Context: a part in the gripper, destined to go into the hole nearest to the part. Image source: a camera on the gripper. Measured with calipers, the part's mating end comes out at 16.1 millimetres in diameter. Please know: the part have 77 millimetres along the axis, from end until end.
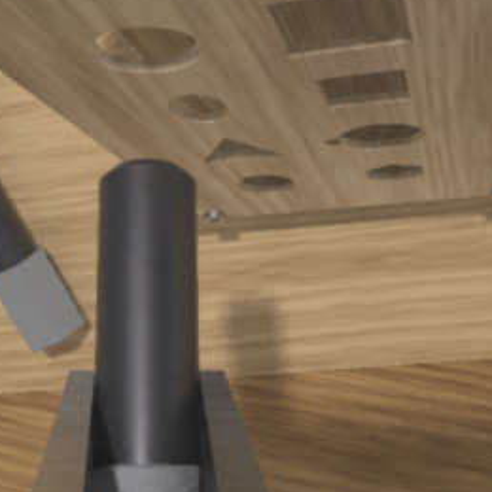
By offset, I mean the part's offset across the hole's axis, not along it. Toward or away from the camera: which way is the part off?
Away from the camera

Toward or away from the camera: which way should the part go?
Toward the camera

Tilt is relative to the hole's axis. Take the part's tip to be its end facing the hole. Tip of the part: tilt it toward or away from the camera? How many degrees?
Toward, 8.5°

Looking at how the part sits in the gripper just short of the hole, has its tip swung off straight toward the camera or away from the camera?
Its tip has swung 8.5° away from the camera.

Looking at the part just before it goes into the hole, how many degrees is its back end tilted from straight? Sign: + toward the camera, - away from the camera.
+8.5°
